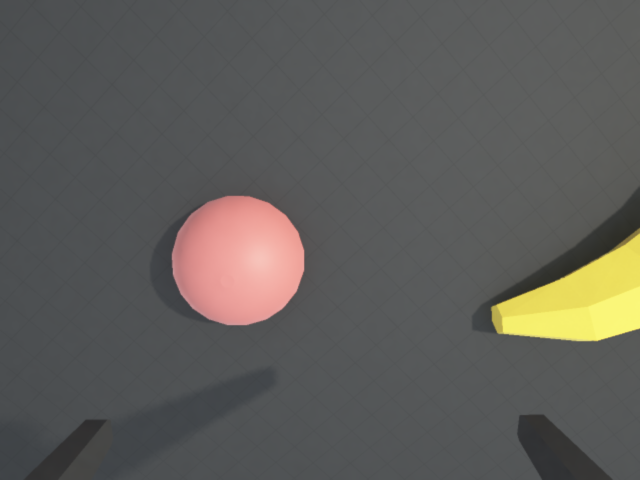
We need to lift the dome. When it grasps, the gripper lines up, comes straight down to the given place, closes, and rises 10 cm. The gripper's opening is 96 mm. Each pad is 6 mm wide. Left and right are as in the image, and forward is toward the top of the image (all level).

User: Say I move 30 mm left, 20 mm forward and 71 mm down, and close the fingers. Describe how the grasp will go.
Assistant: It's held firmly, and lifts cleanly.

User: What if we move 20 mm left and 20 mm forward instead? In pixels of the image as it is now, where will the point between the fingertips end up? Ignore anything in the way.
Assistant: (227, 348)

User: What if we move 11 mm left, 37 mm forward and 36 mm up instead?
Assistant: (238, 363)

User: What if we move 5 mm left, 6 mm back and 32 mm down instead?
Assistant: (300, 375)

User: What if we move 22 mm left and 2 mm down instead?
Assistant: (225, 421)
